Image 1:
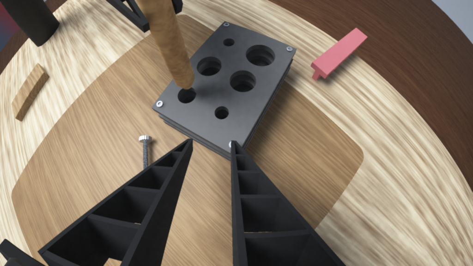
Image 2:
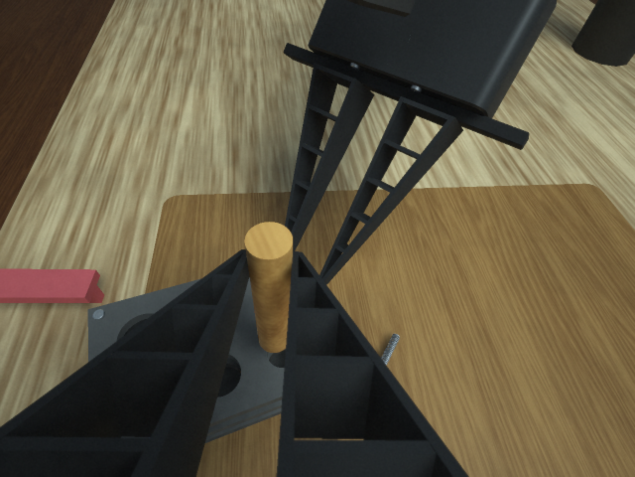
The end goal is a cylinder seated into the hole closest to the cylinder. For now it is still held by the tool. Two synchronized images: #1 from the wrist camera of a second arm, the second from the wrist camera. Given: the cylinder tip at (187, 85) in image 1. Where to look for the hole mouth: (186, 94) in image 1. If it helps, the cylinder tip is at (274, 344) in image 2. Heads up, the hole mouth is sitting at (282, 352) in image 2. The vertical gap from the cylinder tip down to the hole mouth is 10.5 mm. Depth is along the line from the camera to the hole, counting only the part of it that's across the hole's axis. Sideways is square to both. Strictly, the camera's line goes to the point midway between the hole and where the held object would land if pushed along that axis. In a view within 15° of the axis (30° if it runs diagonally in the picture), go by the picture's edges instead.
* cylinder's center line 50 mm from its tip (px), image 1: (167, 35)
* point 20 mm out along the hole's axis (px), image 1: (180, 80)
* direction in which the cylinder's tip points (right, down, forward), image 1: [0.01, 0.32, 0.95]
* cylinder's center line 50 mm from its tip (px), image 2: (271, 292)
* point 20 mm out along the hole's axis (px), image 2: (281, 336)
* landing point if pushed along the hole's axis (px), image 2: (275, 352)
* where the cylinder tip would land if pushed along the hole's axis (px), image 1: (190, 92)
